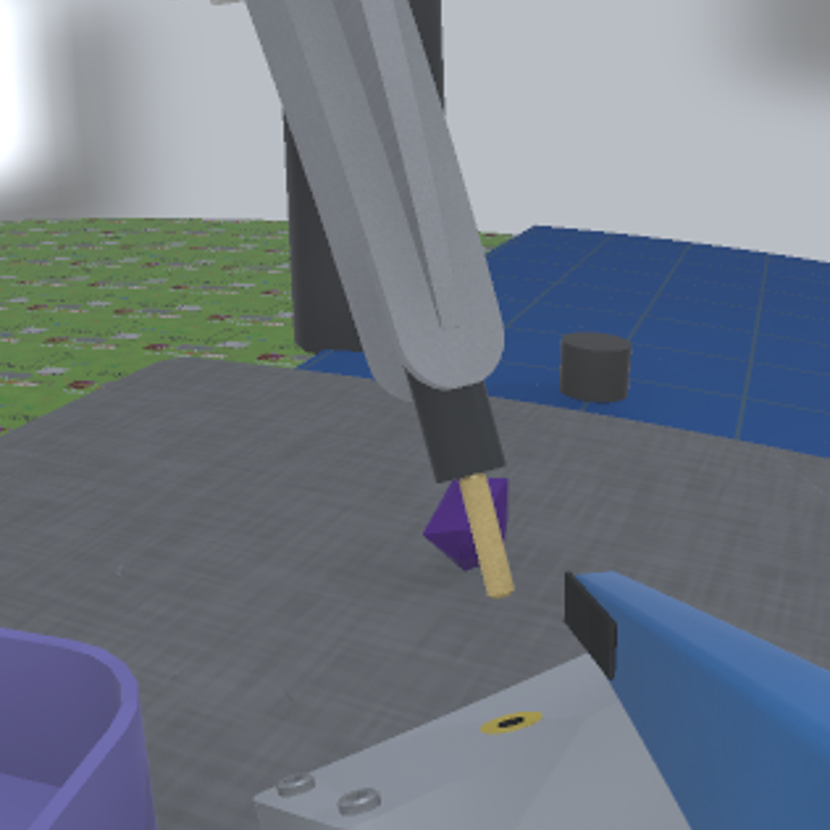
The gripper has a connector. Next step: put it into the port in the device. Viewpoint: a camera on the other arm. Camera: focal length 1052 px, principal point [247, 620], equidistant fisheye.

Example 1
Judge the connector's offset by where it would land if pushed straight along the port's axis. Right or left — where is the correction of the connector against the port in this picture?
Left
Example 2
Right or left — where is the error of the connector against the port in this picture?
Right
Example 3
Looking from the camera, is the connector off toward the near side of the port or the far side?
Far side
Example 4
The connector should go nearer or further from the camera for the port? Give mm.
Nearer, 2.6 mm.
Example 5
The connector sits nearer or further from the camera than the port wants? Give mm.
Further, 2.6 mm.
